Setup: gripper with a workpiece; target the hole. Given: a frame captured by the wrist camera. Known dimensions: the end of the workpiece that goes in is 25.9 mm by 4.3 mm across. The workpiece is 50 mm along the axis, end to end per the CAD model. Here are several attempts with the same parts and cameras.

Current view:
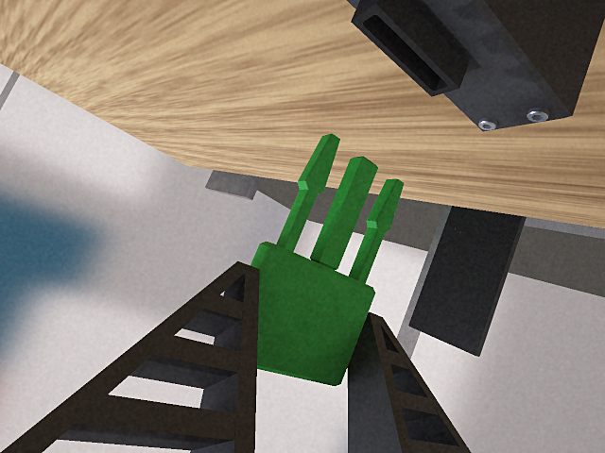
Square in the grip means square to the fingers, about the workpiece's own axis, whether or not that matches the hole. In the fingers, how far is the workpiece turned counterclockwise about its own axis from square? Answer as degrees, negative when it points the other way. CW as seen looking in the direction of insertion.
0

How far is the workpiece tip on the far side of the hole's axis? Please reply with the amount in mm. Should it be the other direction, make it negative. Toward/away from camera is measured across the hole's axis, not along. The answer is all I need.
0.0

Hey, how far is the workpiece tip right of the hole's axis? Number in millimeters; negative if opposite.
0.0

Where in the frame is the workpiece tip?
[365, 161]

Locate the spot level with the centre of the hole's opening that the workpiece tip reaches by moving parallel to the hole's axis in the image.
[407, 56]

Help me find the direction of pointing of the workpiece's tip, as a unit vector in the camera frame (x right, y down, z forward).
[0.38, -0.92, 0.12]

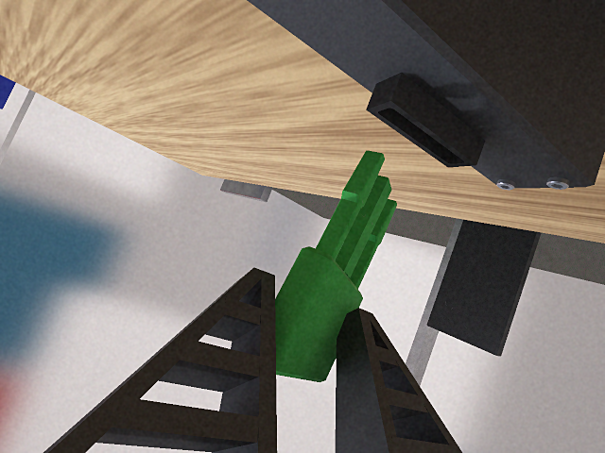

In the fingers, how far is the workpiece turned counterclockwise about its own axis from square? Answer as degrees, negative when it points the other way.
-31

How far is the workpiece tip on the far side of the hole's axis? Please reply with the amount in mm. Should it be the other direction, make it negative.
+2.7

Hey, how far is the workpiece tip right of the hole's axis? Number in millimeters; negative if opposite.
-5.5

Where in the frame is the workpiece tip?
[383, 180]

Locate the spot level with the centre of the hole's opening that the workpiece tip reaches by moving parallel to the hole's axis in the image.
[399, 136]

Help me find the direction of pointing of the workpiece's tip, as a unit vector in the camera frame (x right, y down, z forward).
[0.46, -0.85, 0.25]

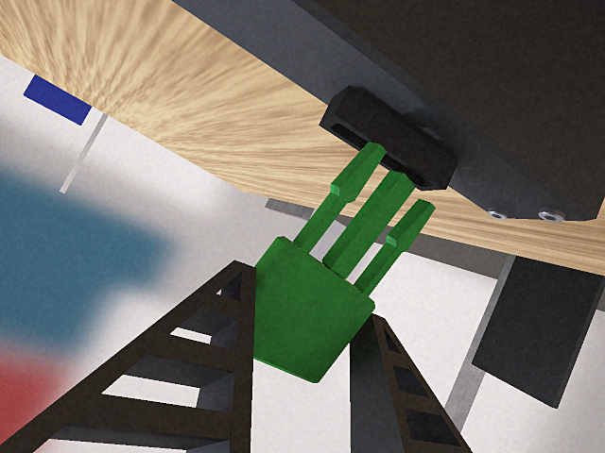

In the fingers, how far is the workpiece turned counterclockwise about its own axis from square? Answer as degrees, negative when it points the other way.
-3

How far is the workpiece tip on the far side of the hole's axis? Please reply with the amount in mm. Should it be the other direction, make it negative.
+1.0

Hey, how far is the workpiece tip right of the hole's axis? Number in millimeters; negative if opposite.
+5.9

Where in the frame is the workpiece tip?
[404, 177]

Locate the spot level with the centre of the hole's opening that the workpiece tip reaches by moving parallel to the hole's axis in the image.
[407, 169]

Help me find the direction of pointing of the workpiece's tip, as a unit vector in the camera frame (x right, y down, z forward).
[0.61, -0.80, 0.00]

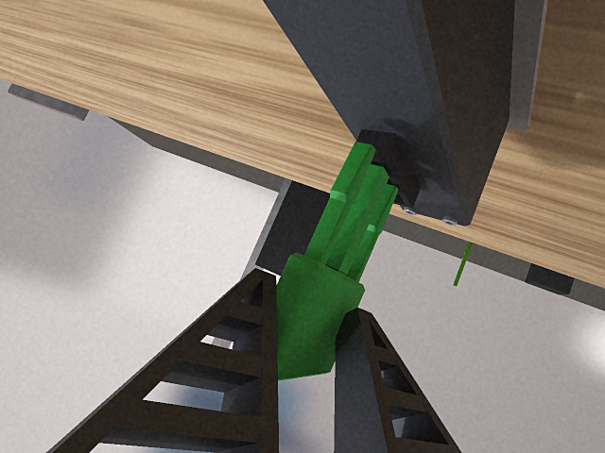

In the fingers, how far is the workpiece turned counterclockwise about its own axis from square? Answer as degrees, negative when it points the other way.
-29

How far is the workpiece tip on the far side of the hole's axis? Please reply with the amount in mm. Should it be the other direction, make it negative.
-11.5

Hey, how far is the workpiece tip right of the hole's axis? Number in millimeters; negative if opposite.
-2.9

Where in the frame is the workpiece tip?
[378, 168]

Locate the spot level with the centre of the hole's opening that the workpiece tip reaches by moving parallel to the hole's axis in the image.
[380, 165]

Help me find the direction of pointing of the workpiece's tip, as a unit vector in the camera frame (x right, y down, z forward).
[0.41, -0.91, 0.10]

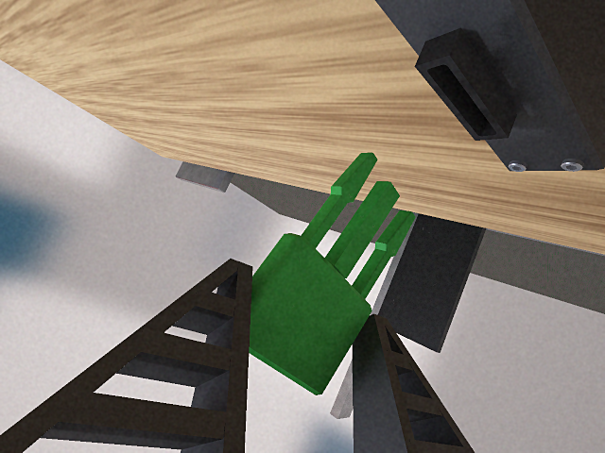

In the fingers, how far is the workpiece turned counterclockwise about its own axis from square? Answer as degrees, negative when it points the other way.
-7

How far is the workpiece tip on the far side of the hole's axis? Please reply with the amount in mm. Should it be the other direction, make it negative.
+4.7

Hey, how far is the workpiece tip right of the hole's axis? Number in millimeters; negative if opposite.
-8.9

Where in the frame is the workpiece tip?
[389, 187]

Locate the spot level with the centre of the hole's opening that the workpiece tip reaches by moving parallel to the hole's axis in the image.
[424, 104]

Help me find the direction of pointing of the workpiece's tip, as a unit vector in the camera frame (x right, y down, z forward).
[0.56, -0.77, 0.28]

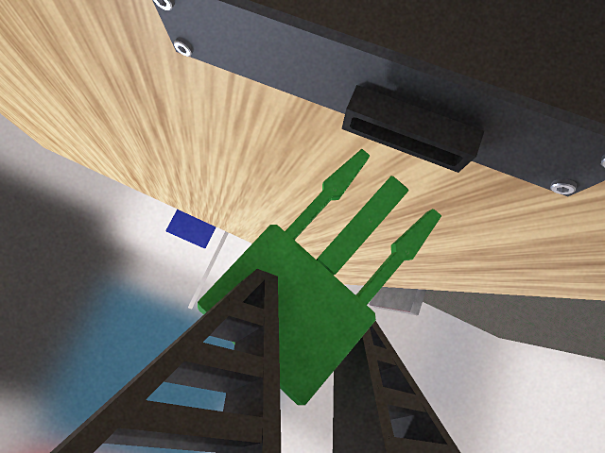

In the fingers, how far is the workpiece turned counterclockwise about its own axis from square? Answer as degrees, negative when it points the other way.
+33

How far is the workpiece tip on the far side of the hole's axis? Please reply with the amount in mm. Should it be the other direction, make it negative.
+1.5

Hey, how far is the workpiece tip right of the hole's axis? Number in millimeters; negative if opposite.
+2.1

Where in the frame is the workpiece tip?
[398, 184]

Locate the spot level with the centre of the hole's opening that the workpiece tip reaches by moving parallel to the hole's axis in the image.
[411, 147]

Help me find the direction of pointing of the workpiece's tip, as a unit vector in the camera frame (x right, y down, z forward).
[0.67, -0.73, 0.15]

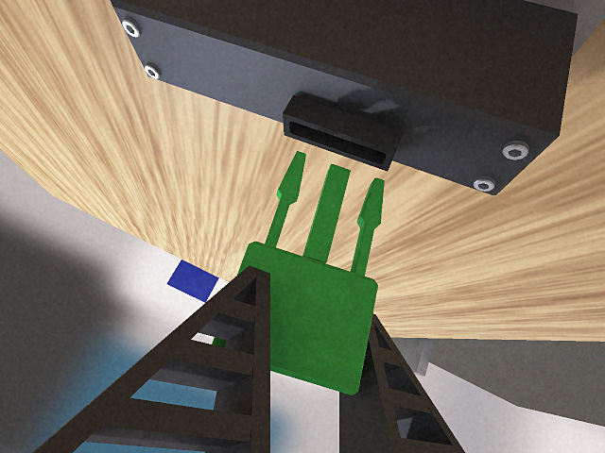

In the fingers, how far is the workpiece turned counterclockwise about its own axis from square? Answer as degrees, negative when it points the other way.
+26

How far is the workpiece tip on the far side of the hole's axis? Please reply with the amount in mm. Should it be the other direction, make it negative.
+0.4

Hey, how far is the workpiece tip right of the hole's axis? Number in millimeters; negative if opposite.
+3.7

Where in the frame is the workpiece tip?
[339, 170]

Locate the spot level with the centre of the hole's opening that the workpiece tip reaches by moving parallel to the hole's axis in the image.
[348, 149]

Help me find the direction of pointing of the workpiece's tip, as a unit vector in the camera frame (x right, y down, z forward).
[0.27, -0.88, 0.39]

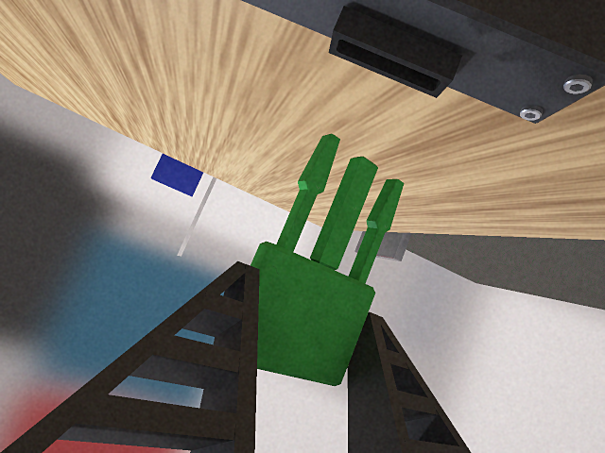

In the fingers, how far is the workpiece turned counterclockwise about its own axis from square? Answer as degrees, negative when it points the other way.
0

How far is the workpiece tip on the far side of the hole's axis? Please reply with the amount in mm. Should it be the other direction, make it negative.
-2.2

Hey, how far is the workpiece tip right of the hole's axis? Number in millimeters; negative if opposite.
+3.6

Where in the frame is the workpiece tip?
[365, 161]

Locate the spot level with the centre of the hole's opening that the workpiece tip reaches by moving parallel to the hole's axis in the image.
[403, 65]

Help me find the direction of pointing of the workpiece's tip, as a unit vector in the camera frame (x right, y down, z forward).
[0.38, -0.92, 0.12]
